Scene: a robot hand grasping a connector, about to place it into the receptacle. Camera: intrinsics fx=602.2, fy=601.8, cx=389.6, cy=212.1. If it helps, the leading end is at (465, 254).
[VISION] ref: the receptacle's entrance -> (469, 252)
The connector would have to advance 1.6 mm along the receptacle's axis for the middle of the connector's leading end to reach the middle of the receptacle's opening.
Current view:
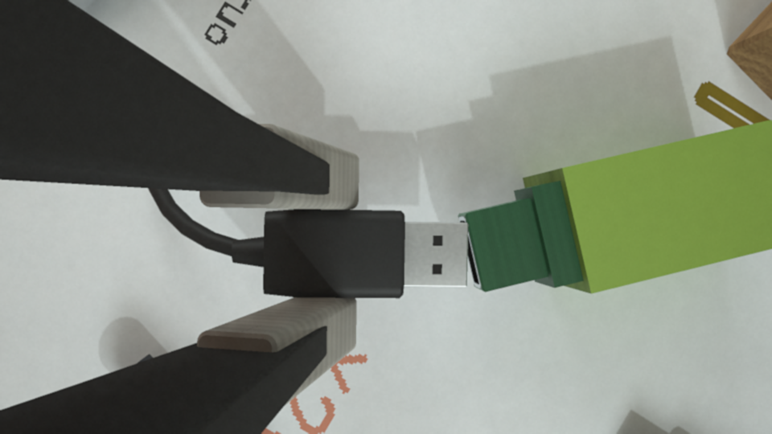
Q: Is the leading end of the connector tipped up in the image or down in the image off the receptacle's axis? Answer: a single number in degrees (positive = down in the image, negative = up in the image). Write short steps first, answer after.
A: Leading end at (465, 254)
30 mm back along its center line: (305, 252)
If it were straight, that would be at (309, 291)
The difference has a component of 39.0 px up in the image
At about 5.4 px/mm, that's 39.0 / 5.4 = 7.2 mm
Its tail end leans asin(7.2 / 30) = 14° that way, so its leading end points down in the image
=> 14
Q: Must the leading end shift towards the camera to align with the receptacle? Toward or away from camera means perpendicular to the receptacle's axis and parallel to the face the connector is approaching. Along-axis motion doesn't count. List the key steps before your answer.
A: Leading end at (465, 254), receptacle at (469, 252)
Gap along the axis ≈ 1.6 mm
Pushed straight in, it lands at (473, 252)
Its miss has a component of 3.6 px towards the camera
Scale that way ≈ 1.01 px/mm
Offset = 3.6 / 1.01 = 3.6 mm
=> No
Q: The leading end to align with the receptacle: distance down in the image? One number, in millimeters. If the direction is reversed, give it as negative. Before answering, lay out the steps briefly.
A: Leading end at (465, 254), receptacle at (469, 252)
Gap along the axis ≈ 1.6 mm
Pushed straight in, it lands at (473, 252)
Its miss has a component of 1.2 px down in the image
Scale that way ≈ 5.23 px/mm
Offset = 1.2 / 5.23 = 0.2 mm
=> -0.2
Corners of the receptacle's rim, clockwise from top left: (459, 220), (465, 220), (479, 284), (474, 282)
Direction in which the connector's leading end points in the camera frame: [1.00, 0.02, 0.07]
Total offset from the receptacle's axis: 3.6 mm
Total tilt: 14 degrees
